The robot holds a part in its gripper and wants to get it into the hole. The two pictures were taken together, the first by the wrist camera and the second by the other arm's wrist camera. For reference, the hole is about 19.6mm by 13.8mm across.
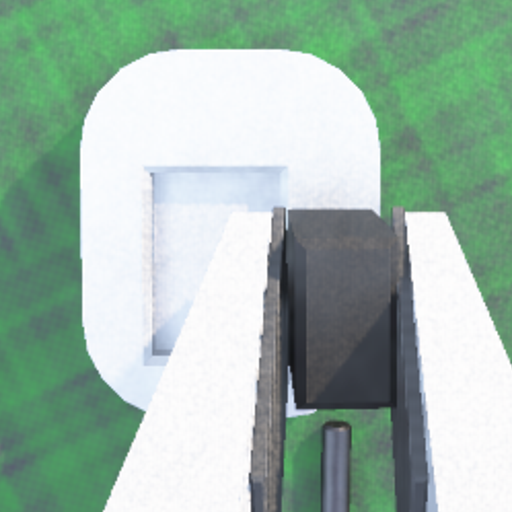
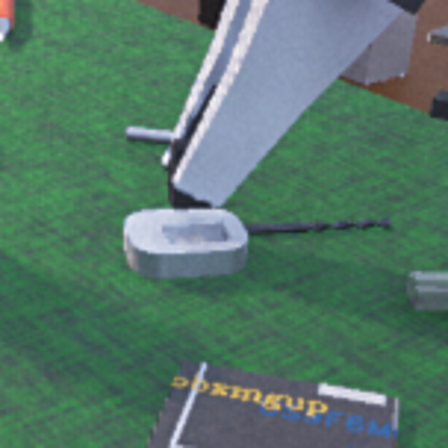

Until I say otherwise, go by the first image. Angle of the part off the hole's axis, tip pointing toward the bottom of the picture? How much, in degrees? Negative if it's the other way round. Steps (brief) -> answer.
Tip at [328, 278]
20 mm back along its center line: [345, 319]
If it were straight, that would be at [334, 319]
The difference has a component of 0.8 px toward the bottom of the picture
At about 11.6 px/mm, that's 0.8 / 11.6 = 0.1 mm
Its rear end leans asin(0.1 / 20) = 0° that way
=> 0
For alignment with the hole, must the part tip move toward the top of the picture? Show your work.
Tip at [328, 278], hole at [215, 266]
Gap along the axis ≈ 3.7 mm
Pushed straight in, it lands at [328, 272]
Its miss has a component of 6.5 px toward the bottom of the picture
Scale that way ≈ 9.35 px/mm
Offset = 6.5 / 9.35 = 0.7 mm
=> Yes
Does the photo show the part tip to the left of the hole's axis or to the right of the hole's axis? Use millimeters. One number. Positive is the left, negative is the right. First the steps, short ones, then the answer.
Tip at [328, 278], hole at [215, 266]
Gap along the axis ≈ 3.7 mm
Pushed straight in, it lands at [328, 272]
Its miss has a component of 112.2 px to the right
Scale that way ≈ 9.45 px/mm
Offset = 112.2 / 9.45 = 11.9 mm
=> -11.9
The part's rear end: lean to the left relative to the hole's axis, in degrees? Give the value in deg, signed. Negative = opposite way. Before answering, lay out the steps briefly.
Tip at [328, 278]
20 mm back along its center line: [345, 319]
If it were straight, that would be at [334, 319]
The difference has a component of 10.6 px to the right
At about 11.75 px/mm, that's 10.6 / 11.75 = 0.9 mm
Its rear end leans asin(0.9 / 20) = 3° that way, so its tip points to the left
=> -3
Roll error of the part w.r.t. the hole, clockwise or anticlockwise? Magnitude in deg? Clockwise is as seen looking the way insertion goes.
0°
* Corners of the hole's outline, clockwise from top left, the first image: [149, 173], [280, 173], [281, 357], [151, 357]
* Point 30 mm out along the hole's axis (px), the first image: [187, 328]
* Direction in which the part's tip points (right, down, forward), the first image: [-0.08, -0.08, 0.99]
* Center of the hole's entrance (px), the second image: [196, 231]
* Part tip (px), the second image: [190, 205]
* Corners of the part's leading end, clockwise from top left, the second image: [170, 202], [206, 200], [211, 208], [174, 210]
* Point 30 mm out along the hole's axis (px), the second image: [201, 146]
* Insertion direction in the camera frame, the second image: [-0.04, 0.86, 0.52]
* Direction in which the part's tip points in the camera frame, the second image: [-0.03, 0.88, 0.48]
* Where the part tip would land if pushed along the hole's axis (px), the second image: [190, 215]
